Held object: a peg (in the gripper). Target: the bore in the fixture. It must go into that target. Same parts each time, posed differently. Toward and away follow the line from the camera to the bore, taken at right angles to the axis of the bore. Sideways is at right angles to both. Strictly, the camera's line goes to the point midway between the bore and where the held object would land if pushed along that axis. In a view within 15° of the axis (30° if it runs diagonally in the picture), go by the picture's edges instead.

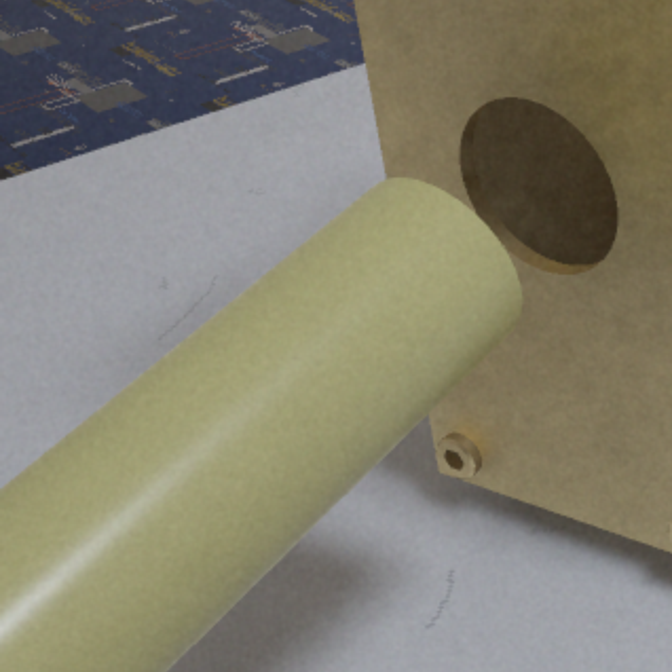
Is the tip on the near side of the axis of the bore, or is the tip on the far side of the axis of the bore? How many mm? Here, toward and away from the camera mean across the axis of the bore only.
4.9 mm to the far side
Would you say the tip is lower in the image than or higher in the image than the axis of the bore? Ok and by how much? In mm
0.7 mm lower
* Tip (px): (441, 261)

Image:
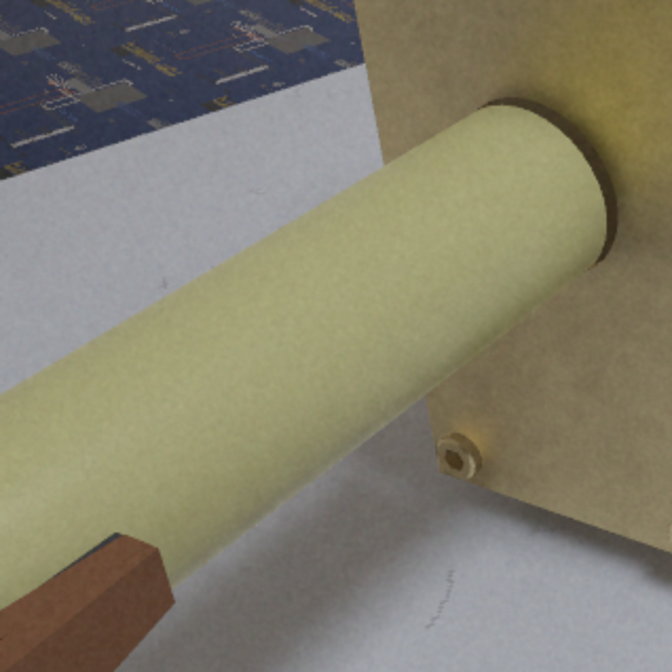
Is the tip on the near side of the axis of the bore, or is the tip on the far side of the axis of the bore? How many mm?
0.2 mm to the near side
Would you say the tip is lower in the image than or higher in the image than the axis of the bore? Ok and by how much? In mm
0.0 mm
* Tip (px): (527, 194)

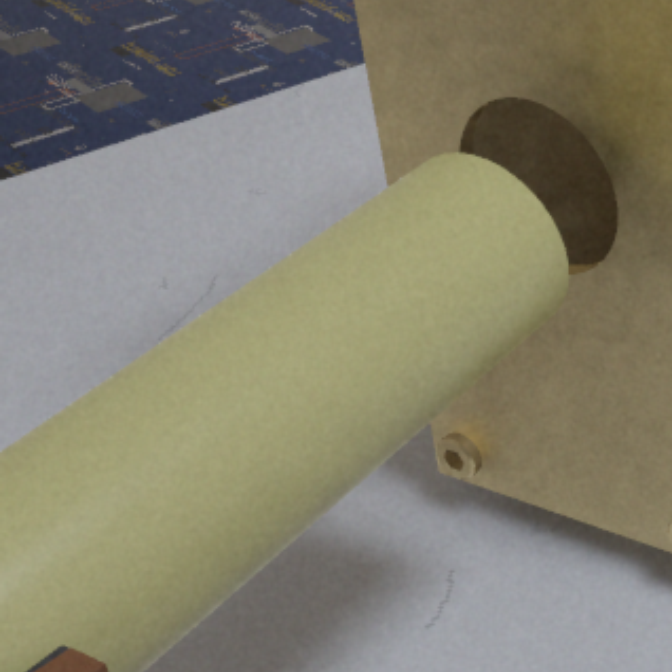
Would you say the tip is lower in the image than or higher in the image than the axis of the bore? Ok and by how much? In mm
1.8 mm lower
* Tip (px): (486, 242)

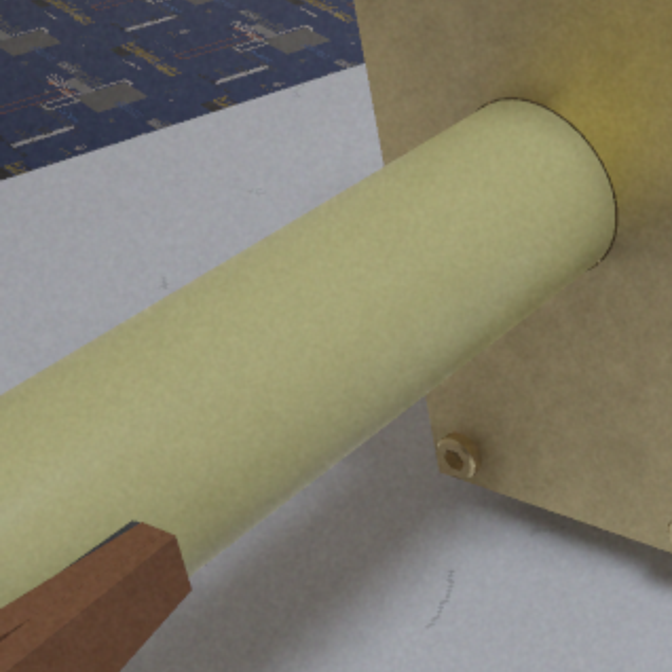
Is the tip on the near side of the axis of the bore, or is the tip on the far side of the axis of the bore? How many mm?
0.0 mm
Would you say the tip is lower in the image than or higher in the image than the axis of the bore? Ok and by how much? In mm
0.0 mm
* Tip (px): (536, 188)

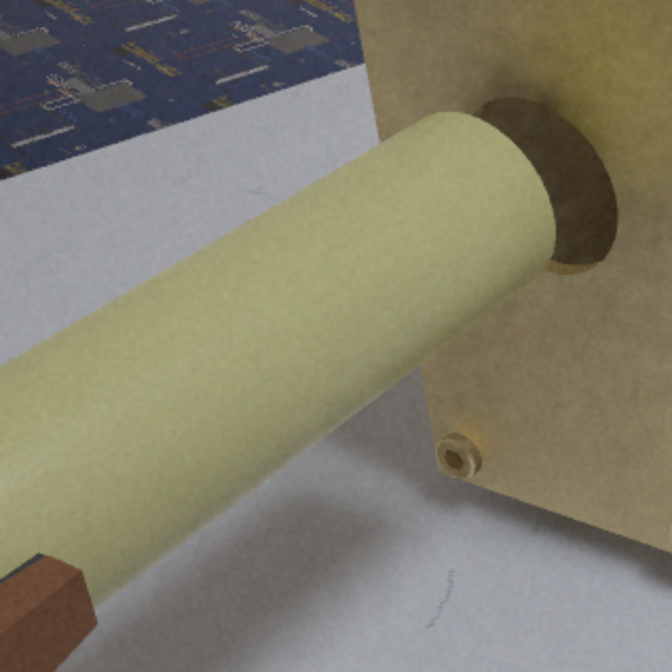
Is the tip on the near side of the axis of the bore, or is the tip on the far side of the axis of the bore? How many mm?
3.3 mm to the far side
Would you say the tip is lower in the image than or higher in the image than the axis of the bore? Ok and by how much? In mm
2.6 mm higher
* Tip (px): (477, 201)
